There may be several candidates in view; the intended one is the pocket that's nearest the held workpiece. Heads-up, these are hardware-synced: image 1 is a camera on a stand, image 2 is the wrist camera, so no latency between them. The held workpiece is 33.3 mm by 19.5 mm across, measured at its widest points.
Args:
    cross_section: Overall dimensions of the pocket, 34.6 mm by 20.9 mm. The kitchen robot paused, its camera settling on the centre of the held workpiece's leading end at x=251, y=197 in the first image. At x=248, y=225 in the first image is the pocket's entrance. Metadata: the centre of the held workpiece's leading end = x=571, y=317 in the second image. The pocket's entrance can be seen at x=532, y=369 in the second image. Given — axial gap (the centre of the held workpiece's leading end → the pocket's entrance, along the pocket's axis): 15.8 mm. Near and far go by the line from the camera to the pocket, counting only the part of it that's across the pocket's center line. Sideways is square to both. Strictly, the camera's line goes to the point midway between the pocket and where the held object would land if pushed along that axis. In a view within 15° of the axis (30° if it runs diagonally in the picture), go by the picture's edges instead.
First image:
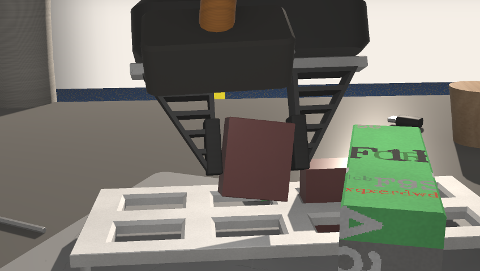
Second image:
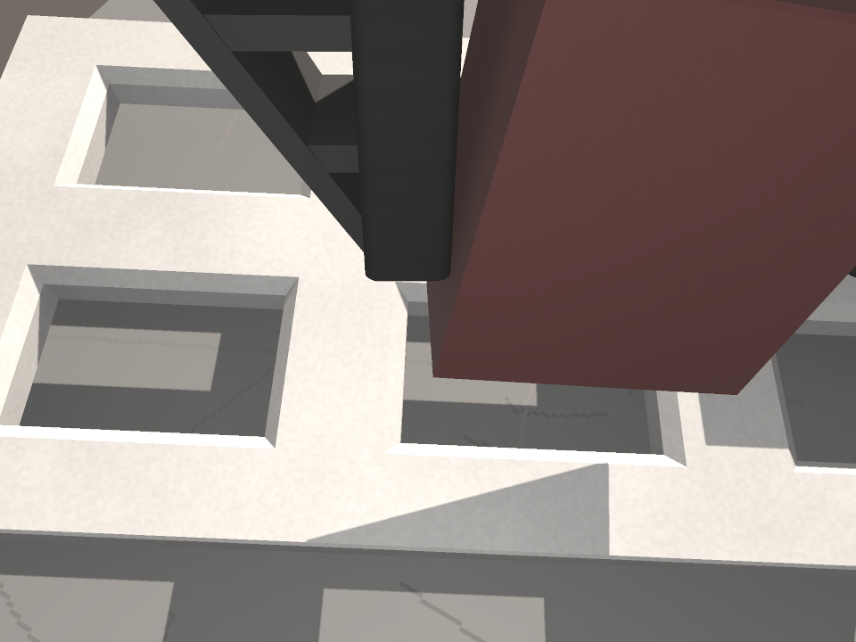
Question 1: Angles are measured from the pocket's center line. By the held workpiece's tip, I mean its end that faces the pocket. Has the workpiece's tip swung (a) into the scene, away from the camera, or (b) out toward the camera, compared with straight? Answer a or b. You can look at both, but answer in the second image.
b
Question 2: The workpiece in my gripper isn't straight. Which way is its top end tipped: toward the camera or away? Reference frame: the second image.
Away from the camera.
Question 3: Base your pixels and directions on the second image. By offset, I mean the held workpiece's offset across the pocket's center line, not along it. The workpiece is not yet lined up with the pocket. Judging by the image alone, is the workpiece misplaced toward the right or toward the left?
Toward the right
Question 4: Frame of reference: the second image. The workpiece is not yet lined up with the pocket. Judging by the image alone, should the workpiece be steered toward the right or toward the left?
Toward the left
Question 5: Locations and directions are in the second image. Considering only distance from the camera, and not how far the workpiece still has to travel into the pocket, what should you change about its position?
Move it closer to the camera
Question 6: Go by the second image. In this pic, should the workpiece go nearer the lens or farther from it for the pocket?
Nearer
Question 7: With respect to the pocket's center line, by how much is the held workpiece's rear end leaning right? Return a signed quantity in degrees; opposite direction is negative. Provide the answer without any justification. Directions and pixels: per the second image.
0
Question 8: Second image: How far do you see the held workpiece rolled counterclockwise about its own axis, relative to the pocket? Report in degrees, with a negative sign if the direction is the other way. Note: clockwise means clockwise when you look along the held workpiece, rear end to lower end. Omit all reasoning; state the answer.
4
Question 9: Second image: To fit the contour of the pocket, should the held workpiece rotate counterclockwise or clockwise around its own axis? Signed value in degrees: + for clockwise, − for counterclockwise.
4
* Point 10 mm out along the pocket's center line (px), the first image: x=248, y=207
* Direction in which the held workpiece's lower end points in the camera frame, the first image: [-0.10, 1.00, 0.00]
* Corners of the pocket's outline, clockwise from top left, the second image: x=408, y=294, x=651, y=306, x=669, y=450, x=399, y=438
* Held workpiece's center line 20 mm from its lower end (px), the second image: x=643, y=175
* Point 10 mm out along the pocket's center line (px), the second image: x=546, y=338
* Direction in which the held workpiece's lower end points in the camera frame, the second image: [-0.17, 0.64, 0.75]
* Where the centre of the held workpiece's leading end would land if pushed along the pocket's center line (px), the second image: x=545, y=368
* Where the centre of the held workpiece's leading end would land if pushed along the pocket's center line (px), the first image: x=251, y=225
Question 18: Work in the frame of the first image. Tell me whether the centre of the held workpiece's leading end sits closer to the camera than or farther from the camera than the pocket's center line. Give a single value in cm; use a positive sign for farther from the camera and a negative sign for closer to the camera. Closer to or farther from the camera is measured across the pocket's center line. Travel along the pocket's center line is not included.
0.0
